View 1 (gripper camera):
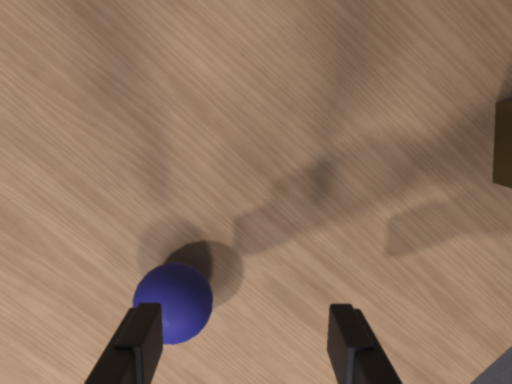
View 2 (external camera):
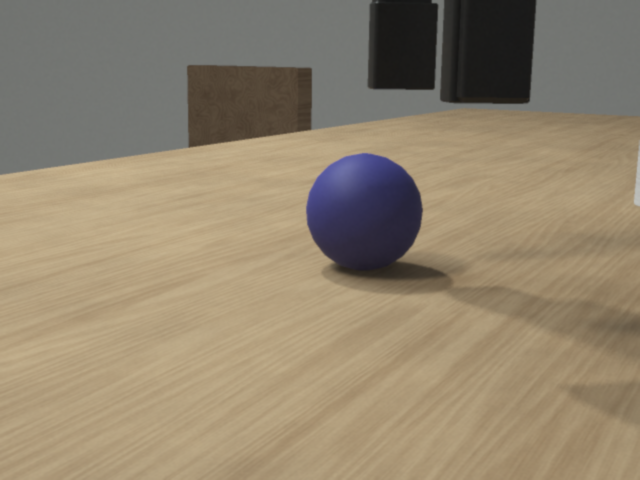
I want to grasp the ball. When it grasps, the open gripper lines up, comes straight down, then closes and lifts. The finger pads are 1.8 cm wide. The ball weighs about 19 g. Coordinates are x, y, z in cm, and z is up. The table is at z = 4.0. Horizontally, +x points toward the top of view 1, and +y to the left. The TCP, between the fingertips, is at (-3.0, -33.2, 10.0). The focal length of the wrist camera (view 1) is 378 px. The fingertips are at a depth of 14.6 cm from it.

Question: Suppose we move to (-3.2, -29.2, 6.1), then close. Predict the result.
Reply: It's held firmly, and lifts cleanly.
